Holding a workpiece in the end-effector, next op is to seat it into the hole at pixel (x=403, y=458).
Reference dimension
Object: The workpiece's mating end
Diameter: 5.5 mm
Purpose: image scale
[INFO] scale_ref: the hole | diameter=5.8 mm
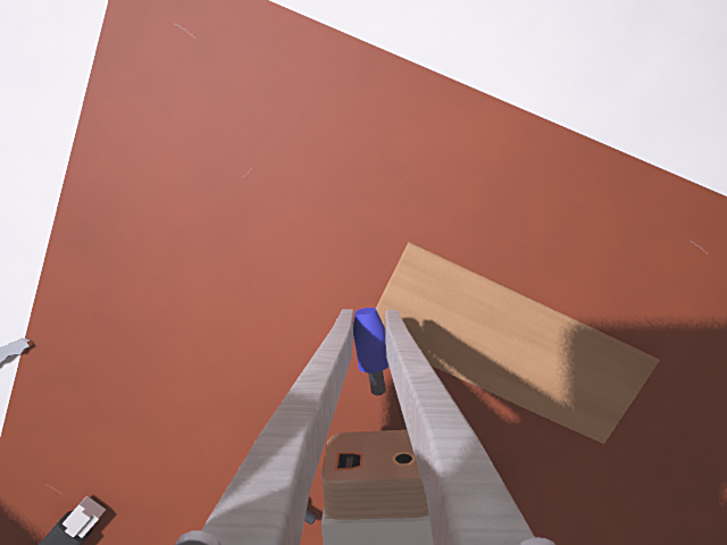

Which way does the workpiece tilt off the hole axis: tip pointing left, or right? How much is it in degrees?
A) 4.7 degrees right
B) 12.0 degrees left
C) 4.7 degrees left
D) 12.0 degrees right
A

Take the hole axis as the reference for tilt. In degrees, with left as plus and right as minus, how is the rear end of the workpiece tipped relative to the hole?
+4.7°

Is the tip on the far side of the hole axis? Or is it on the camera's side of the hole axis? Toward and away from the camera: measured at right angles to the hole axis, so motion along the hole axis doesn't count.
Far side

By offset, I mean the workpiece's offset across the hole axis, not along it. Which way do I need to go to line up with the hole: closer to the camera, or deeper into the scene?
Closer to the camera.
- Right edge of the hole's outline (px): (412, 458)
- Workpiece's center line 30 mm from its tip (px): (366, 317)
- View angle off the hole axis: 55.5 degrees
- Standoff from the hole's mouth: 15.7 mm
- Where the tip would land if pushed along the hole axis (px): (381, 431)
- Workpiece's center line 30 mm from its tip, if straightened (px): (373, 316)
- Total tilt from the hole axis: 4.7 degrees
